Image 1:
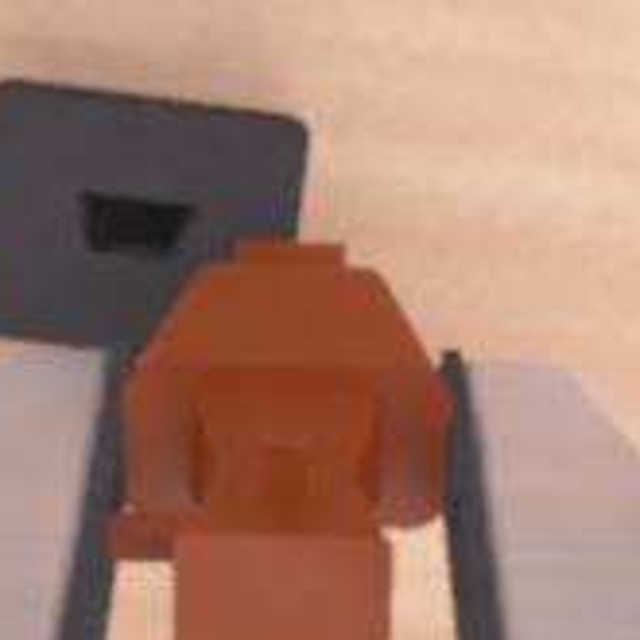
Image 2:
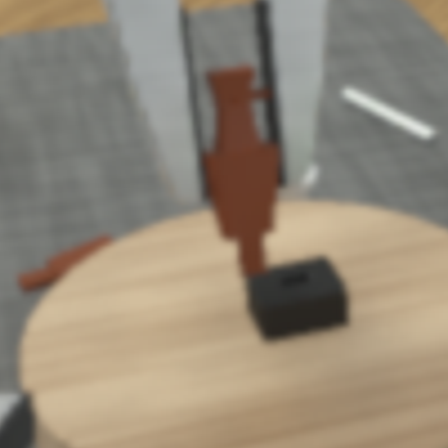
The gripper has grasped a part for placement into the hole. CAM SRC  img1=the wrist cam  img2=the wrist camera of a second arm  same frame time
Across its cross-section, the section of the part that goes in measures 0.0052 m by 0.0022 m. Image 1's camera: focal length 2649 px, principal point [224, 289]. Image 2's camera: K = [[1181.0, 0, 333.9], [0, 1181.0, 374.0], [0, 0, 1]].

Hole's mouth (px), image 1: [134, 227]
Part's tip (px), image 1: [290, 261]
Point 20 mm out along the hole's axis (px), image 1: [138, 262]
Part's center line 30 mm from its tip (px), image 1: [283, 536]
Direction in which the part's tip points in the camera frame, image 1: [0.03, -0.36, 0.93]
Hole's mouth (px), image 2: [295, 278]
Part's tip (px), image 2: [251, 273]
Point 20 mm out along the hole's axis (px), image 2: [289, 177]
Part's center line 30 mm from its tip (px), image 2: [232, 100]
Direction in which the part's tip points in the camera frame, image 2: [0.08, 0.93, 0.36]
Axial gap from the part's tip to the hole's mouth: 2.5 mm
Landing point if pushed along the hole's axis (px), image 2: [253, 285]
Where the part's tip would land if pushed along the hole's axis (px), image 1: [287, 257]

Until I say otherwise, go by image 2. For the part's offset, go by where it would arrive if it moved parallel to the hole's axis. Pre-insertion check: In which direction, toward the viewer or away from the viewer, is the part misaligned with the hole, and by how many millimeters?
Toward the viewer, 1.3 mm

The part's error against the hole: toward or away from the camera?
Toward

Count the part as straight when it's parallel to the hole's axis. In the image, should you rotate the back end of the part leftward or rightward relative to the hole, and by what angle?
Rightward, 2°

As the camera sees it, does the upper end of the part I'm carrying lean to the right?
No

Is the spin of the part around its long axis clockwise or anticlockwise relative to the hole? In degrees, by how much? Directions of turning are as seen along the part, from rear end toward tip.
Anticlockwise, 7°

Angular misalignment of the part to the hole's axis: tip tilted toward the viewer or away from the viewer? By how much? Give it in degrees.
Toward, 16°

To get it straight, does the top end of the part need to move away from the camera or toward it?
Toward

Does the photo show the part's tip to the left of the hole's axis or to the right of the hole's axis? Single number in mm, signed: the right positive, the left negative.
-7.5

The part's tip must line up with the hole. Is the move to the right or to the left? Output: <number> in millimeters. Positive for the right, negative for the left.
7.5

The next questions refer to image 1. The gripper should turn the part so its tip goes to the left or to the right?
So the tip goes to the left.

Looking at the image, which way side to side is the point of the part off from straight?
Right
